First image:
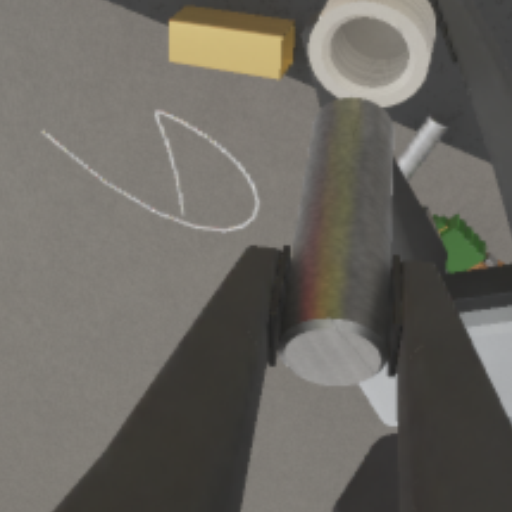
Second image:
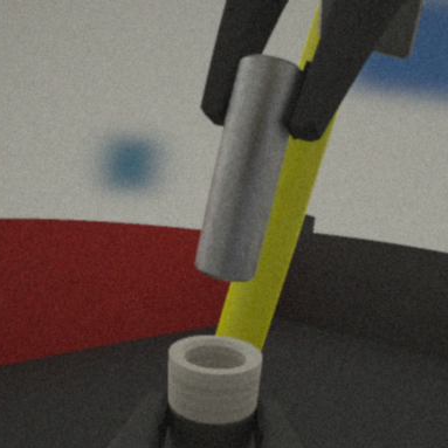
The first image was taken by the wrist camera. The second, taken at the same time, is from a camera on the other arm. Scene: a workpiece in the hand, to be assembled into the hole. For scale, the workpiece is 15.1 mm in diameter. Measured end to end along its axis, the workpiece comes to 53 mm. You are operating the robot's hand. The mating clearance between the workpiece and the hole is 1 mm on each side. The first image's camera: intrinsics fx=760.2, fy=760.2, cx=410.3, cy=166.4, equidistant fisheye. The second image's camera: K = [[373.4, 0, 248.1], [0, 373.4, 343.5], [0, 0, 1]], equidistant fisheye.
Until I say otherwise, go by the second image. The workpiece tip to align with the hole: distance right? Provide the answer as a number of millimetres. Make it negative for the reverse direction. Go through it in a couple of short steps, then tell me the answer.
Tip at x=224, y=272, hole at x=215, y=352
Gap along the axis ≈ 22.7 mm
Pushed straight in, it lands at x=217, y=356
Its miss has a component of 2.1 px right
Scale that way ≈ 3.7 px/mm
Offset = 2.1 / 3.7 = 0.6 mm
Answer: -0.6
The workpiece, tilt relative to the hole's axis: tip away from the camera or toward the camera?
Away
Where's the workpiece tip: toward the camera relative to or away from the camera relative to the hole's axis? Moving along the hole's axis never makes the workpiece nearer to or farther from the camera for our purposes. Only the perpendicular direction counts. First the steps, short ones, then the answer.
The second image: tip at x=224, y=272, hole at x=215, y=352
The first image: tip at x=353, y=127, hole at x=367, y=56
Let g be the gap along the axis, d the offset away from the second image's camera, and s the offset to the right in the second image
s ≈ 0.6 mm
In the second image it looks 19.7 mm out along the axis: 0.91 g + 0.41 d = 19.7
In the first image it looks 13.3 mm out along the axis: 0.52 g - 0.67 d - 0.53 s = 13.3
Solving: g = 22.8 mm, d = -2.6 mm
Answer: Toward
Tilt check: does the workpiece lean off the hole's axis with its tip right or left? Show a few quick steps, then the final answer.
Tip at x=224, y=272
50 mm back along its center line: x=270, y=74
If it were straight, that would be at x=244, y=73
The difference has a component of 26.1 px right
At about 4.31 px/mm, that's 26.1 / 4.31 = 6.1 mm
Its rear end leans asin(6.1 / 50) = 7° that way, so its tip points left
Answer: Left
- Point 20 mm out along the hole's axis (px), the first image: x=348, y=109
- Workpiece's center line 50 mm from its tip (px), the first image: x=333, y=343
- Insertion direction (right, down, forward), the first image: [0.13, -0.61, 0.78]
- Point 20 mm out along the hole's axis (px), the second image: x=221, y=281
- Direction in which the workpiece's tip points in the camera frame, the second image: [-0.22, 0.88, 0.42]
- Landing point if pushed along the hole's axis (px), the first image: x=374, y=66
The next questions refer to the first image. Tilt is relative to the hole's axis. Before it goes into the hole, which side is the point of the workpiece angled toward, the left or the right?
It's angled toward the left.
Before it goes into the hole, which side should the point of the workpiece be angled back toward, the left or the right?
It should be angled back toward the right.
